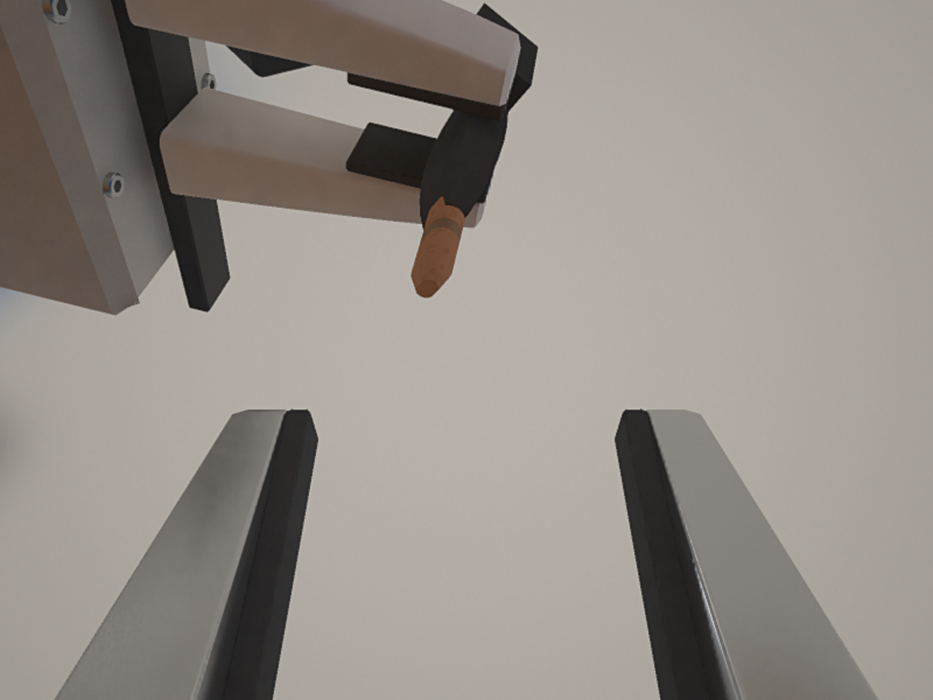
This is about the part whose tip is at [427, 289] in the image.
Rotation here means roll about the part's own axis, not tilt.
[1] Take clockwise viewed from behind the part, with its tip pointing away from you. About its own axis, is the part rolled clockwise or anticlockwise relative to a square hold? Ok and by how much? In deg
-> 27 deg anticlockwise
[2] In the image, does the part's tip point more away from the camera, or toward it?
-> Toward
